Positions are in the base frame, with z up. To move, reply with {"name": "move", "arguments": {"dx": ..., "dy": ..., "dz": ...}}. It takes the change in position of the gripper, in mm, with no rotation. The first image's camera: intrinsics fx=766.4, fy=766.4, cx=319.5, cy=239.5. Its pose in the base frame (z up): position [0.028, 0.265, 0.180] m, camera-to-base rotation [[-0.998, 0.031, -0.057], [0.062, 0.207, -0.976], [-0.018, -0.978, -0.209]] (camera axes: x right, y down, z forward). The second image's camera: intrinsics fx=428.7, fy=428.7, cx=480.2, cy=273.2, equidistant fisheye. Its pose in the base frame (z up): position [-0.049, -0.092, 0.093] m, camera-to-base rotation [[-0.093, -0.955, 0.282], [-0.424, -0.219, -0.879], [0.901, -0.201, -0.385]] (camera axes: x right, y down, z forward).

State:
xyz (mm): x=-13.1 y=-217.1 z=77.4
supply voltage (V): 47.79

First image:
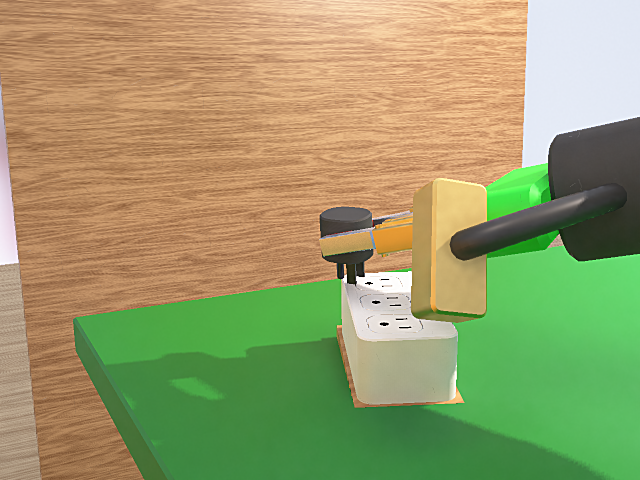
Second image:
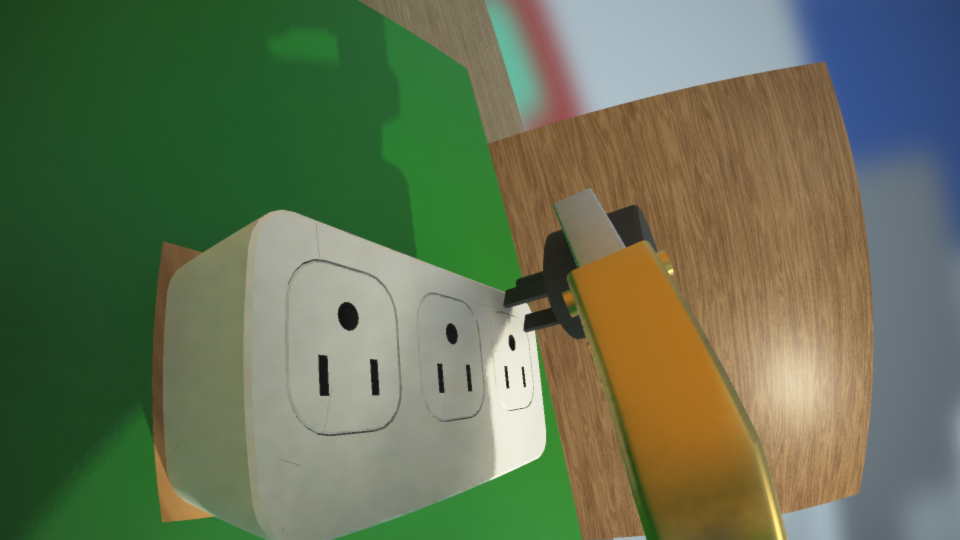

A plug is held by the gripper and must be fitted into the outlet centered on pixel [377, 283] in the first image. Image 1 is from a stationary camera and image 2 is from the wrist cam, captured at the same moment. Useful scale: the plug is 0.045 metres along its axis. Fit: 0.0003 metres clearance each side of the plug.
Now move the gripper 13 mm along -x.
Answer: {"name": "move", "arguments": {"dx": -13.0, "dy": 0.0, "dz": 0.0}}
